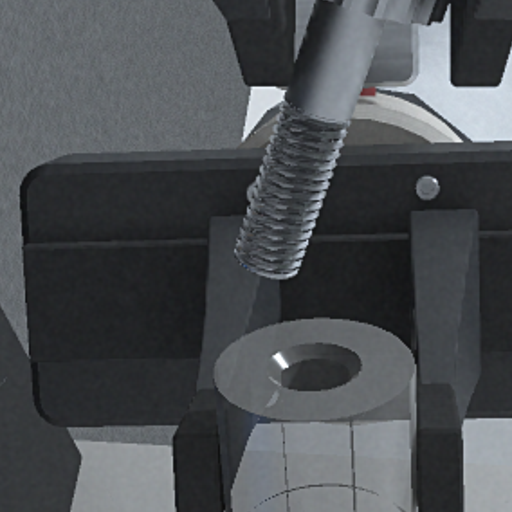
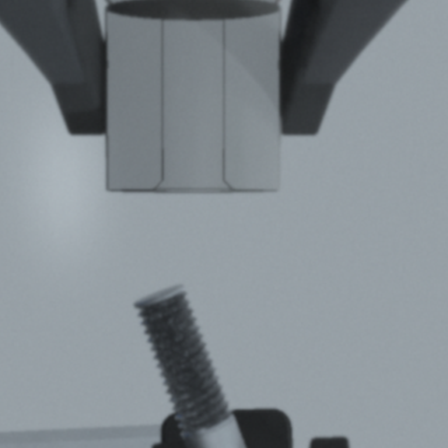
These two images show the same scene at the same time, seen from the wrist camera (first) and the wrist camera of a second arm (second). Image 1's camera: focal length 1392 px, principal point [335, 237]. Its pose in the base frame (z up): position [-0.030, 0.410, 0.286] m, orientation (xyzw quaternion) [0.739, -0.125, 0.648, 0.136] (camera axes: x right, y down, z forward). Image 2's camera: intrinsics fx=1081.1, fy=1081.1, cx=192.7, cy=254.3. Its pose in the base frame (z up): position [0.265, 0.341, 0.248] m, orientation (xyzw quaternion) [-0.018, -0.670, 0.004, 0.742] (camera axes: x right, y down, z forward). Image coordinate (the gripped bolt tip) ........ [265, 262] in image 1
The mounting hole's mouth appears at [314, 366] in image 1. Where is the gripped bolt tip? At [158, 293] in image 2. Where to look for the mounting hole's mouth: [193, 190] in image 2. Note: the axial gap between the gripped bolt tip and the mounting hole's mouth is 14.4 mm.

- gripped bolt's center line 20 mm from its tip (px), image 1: [318, 105]
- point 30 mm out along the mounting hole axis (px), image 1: [301, 131]
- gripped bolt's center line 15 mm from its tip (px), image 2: [195, 393]
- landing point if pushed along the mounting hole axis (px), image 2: [157, 190]
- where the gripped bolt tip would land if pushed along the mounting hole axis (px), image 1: [272, 371]
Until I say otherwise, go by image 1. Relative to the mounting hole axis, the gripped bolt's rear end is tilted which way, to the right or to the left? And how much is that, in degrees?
right, 20°
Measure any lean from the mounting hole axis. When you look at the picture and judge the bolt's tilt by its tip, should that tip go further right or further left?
The tip should go further right.
